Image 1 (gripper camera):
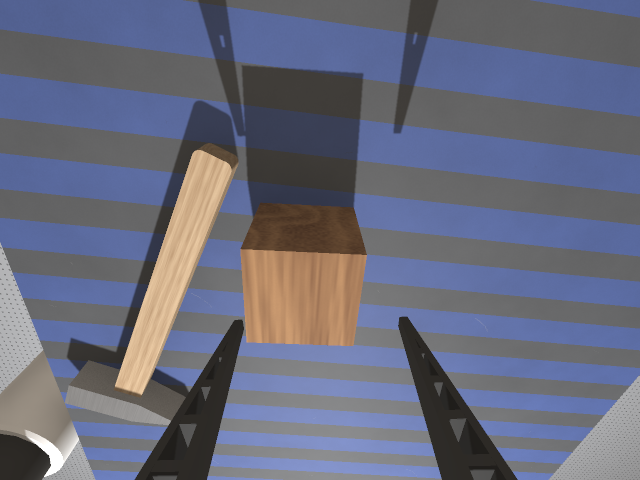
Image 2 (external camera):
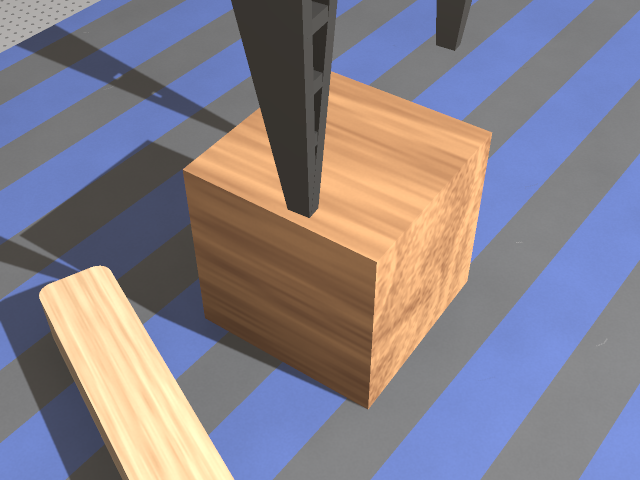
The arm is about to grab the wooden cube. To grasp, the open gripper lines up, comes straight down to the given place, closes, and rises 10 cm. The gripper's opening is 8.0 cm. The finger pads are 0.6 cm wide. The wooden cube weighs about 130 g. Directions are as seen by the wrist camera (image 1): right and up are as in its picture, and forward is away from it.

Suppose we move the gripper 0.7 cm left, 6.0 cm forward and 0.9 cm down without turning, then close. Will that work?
No.
